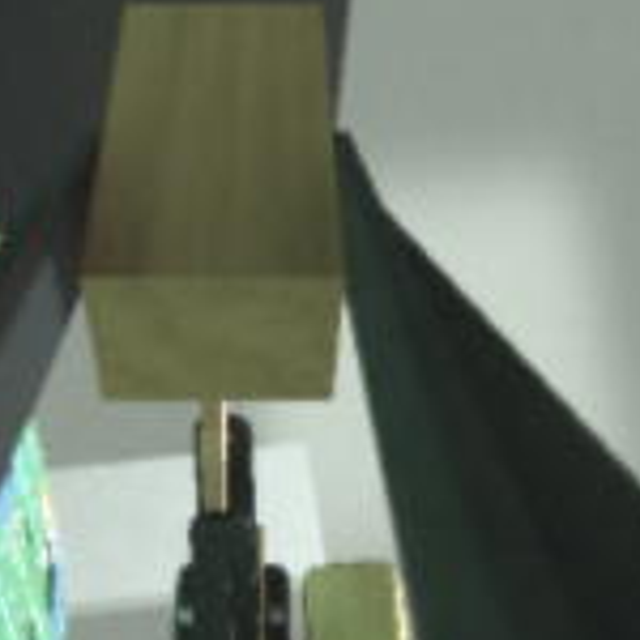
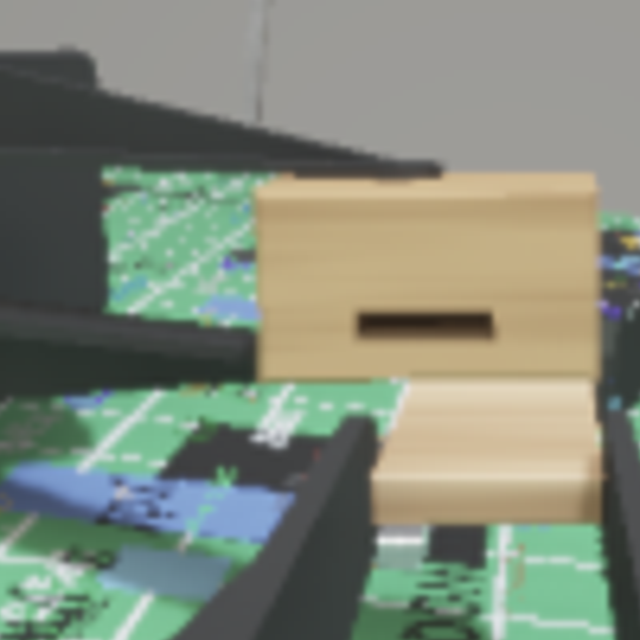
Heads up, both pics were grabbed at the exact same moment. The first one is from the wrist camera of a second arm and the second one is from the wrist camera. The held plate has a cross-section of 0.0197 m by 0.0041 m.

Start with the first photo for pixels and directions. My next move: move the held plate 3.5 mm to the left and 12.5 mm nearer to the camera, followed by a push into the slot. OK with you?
Yes. It's already straight, so go ahead.
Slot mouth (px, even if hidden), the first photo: (182, 252)
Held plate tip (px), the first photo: (212, 383)
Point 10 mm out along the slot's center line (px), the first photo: (186, 295)
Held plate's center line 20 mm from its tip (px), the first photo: (214, 438)
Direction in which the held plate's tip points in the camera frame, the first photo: [0.00, -0.76, -0.65]
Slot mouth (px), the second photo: (424, 327)
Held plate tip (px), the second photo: (501, 397)
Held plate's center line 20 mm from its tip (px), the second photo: (494, 447)
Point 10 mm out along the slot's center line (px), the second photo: (419, 340)
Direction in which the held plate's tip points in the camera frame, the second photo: [0.02, -0.19, 0.98]
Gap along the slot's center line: 54.3 mm
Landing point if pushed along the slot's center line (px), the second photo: (511, 311)
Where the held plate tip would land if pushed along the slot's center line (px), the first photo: (202, 188)
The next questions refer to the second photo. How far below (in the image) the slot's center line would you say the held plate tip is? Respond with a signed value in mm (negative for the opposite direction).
-2.4
